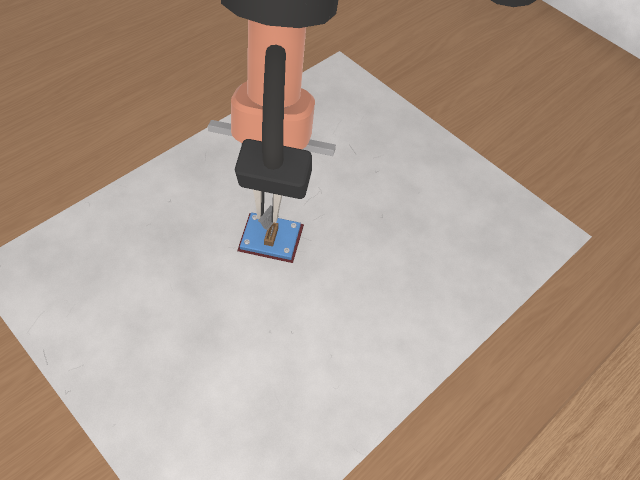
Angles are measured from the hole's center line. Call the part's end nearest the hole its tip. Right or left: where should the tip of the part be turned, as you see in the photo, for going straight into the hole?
left

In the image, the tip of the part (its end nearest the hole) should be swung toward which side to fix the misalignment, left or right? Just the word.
left

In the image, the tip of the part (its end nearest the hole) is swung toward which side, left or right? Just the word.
right

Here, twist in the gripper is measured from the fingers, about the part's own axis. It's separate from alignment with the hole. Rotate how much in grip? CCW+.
+24°

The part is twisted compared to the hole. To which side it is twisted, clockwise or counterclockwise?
Clockwise

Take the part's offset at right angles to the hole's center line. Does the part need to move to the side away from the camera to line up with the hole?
No

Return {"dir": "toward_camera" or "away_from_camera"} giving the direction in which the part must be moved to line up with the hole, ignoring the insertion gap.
{"dir": "toward_camera"}

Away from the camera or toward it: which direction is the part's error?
Away from the camera.
